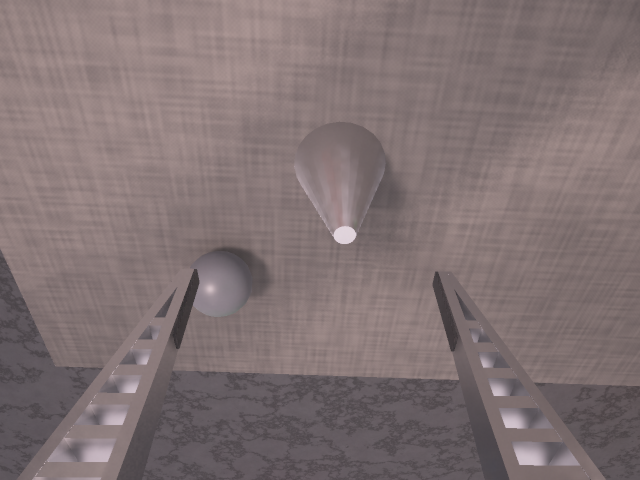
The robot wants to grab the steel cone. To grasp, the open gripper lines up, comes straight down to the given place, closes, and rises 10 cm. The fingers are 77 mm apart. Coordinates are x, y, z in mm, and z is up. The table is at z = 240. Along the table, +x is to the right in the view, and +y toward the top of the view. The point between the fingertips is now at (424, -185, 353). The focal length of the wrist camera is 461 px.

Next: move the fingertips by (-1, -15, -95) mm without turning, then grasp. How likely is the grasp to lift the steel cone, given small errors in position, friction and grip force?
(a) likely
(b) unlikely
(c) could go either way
c
